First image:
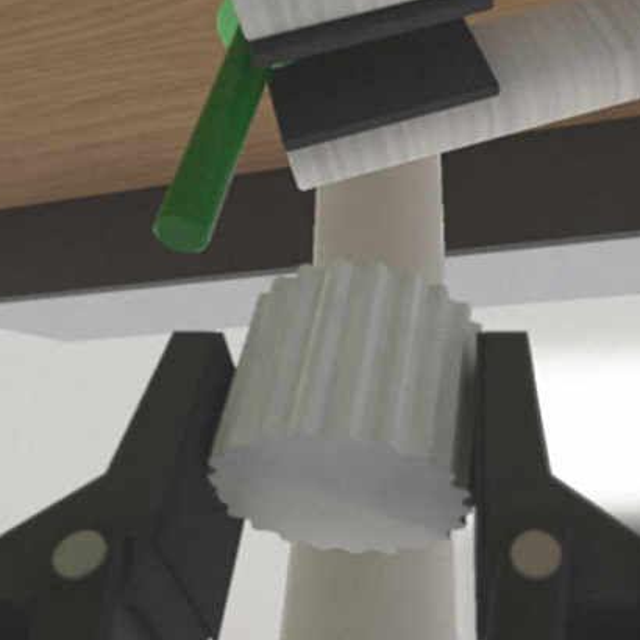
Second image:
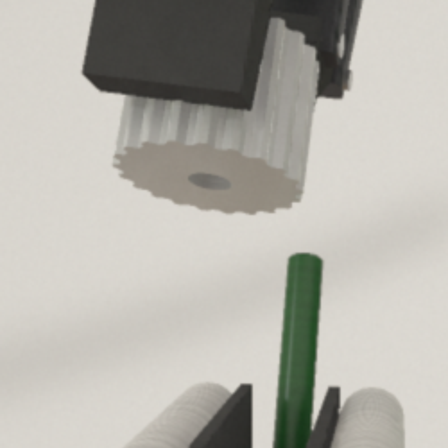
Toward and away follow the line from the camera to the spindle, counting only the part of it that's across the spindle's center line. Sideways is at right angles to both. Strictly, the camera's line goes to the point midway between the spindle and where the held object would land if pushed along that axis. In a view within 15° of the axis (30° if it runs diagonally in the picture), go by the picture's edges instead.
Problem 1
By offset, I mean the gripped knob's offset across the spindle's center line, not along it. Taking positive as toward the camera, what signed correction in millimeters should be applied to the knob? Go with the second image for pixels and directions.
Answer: -20.0 mm
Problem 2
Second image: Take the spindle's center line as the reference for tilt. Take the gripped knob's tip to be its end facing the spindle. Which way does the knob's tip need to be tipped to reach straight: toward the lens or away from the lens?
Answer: Toward the lens, by 2°.
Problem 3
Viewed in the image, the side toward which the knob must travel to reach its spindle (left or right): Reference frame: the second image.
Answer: Right
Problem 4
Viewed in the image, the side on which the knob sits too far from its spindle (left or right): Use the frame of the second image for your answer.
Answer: Left
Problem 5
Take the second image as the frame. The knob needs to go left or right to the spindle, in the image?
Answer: Right
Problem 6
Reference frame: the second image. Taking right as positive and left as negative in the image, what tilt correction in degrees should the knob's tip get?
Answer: 2°
